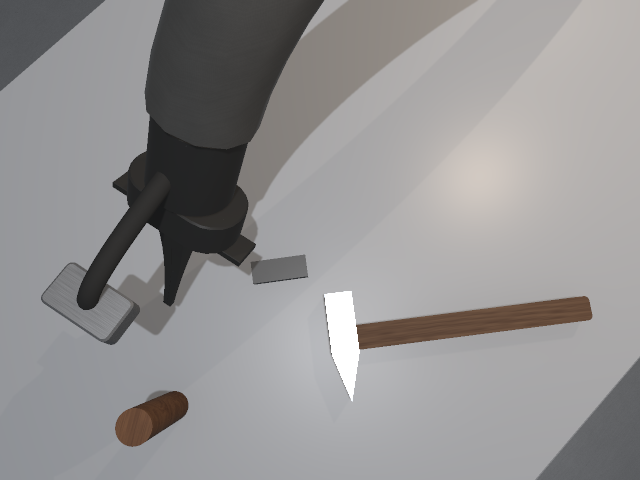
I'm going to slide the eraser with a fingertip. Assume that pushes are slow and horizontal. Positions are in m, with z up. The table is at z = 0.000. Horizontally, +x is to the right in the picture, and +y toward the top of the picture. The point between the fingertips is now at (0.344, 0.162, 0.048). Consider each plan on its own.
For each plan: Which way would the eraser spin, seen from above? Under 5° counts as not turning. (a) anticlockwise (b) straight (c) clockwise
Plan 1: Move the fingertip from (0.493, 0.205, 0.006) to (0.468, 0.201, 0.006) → b
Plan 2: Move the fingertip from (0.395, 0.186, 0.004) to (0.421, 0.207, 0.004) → c
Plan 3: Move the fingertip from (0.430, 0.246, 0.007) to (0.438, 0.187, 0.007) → a
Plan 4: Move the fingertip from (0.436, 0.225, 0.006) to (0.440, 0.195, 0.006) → a
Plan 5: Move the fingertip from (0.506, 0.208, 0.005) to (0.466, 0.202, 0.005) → b
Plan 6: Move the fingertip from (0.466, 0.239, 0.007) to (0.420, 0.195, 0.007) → a
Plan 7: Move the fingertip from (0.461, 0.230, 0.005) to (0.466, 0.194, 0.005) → c
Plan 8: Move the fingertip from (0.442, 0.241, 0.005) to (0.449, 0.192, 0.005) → c
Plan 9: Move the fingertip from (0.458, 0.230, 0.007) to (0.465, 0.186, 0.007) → c
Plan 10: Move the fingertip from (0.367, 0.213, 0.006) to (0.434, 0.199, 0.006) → b
